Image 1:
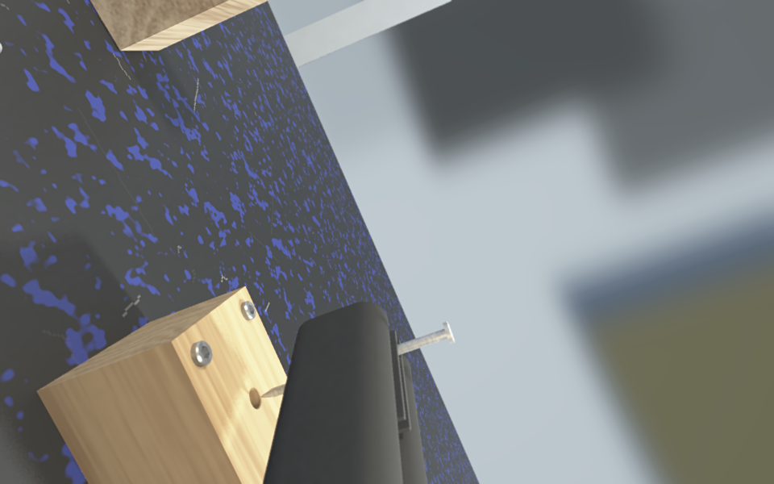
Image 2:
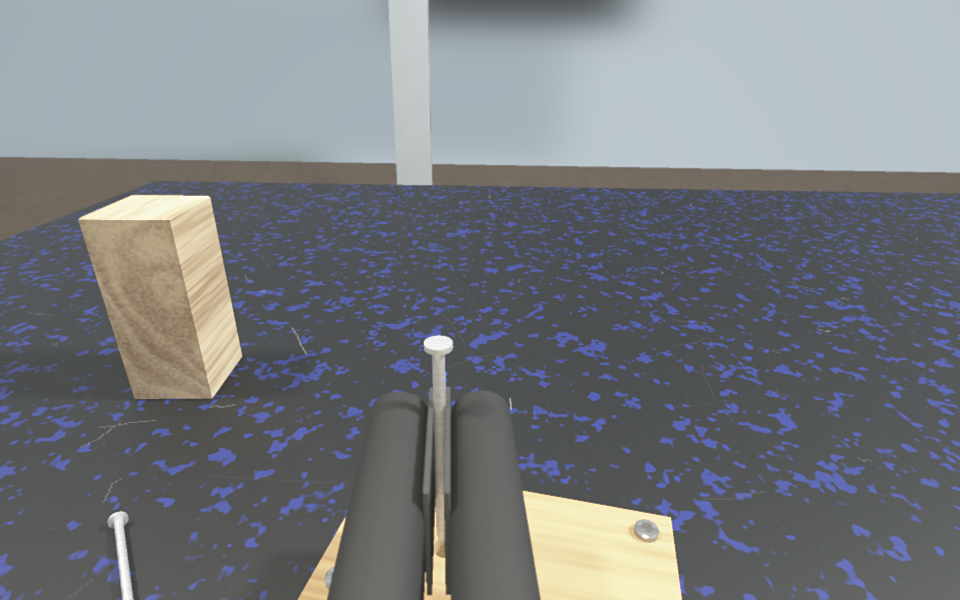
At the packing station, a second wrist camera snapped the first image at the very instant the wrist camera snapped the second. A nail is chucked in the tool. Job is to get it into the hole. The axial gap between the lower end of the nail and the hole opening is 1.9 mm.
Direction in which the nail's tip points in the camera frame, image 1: [-0.93, 0.35, 0.11]
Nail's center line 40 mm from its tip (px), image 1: [424, 340]
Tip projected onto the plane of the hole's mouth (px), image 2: [442, 551]
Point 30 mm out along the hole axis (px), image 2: [443, 427]
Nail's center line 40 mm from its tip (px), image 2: [438, 374]
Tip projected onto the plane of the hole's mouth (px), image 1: [253, 399]
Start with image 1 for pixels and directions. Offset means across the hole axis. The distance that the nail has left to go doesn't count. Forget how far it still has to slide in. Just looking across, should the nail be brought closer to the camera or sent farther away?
farther away
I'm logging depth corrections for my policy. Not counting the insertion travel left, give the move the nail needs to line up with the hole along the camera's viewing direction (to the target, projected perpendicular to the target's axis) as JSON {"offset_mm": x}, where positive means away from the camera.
{"offset_mm": 1.2}
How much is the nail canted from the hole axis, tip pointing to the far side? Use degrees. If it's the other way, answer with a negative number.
0
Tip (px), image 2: [442, 544]
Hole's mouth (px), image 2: [445, 546]
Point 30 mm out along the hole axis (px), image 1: [375, 356]
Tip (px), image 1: [260, 396]
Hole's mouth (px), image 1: [255, 397]
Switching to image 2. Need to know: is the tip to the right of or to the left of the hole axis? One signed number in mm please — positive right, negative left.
-0.6
